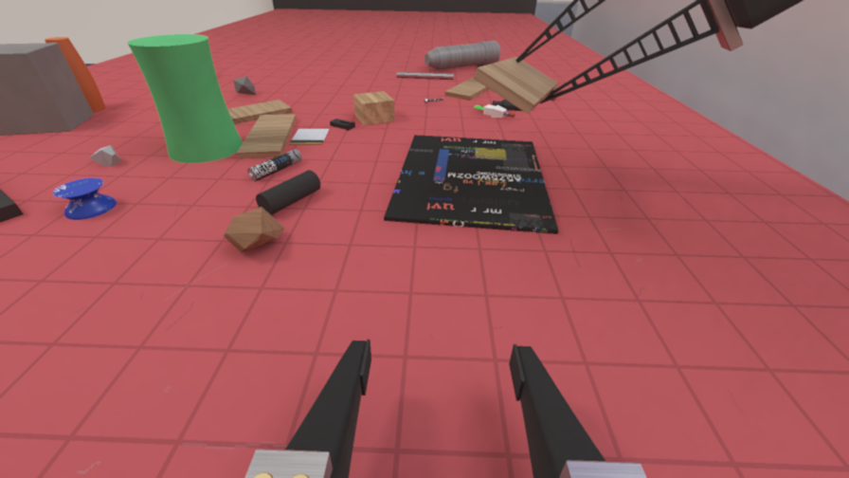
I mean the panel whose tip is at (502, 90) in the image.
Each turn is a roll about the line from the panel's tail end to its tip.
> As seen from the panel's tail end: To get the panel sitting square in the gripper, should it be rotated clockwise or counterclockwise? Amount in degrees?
counterclockwise, 26°
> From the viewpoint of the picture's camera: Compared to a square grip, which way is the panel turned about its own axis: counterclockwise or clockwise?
counterclockwise
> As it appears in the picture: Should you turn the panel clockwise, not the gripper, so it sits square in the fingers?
yes
